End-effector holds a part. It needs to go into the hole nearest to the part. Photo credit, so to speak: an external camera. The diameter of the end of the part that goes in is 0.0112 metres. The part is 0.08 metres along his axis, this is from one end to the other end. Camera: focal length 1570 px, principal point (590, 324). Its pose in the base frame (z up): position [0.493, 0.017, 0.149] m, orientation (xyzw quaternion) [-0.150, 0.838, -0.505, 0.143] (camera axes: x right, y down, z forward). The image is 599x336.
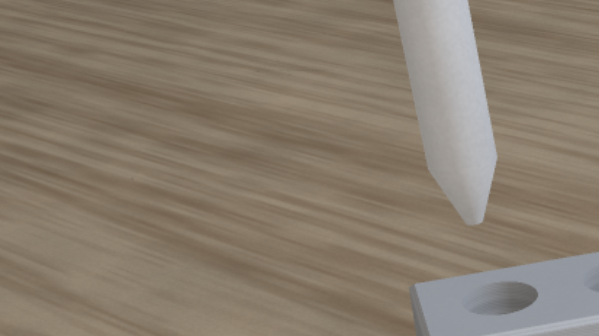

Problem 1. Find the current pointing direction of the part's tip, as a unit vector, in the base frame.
[-0.10, 0.05, -0.99]
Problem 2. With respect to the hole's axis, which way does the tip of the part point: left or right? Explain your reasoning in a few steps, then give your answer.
Tip at (474, 222)
30 mm back along its center line: (438, 40)
If it were straight, that would be at (450, 42)
The difference has a component of 11.8 px left
At about 6.51 px/mm, that's 11.8 / 6.51 = 1.8 mm
Its rear end leans asin(1.8 / 30) = 3° that way, so its tip points right
Final answer: Right
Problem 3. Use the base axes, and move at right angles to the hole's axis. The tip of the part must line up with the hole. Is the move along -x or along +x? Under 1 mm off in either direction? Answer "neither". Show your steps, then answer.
Move right ≈ 2.5 mm, along [-0.87, -0.50, 0.00]
Move farther from the camera ≈ -1.6 mm, along [0.50, -0.87, 0.00]
x: 2.5 × -0.87 + -1.6 × 0.5 = -3.0 mm
Final answer: -x
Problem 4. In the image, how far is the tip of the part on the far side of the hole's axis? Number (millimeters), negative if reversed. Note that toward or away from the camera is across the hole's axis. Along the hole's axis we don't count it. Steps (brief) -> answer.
Tip at (474, 222), hole at (500, 298)
Gap along the axis ≈ 13.3 mm
Pushed straight in, it lands at (484, 295)
Its miss has a component of 4.2 px farther from the camera
Scale that way ≈ 2.58 px/mm
Offset = 4.2 / 2.58 = 1.6 mm
Final answer: 1.6
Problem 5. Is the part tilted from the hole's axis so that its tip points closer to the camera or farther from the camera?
Closer
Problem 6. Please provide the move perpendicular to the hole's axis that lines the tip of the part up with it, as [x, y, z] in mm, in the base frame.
[-3.0, 0.2, 0.0]
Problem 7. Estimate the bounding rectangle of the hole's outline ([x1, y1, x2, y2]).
[461, 281, 537, 315]
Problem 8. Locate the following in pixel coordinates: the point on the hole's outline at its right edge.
(537, 293)
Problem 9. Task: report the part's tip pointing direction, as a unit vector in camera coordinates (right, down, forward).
[0.16, 0.92, 0.37]
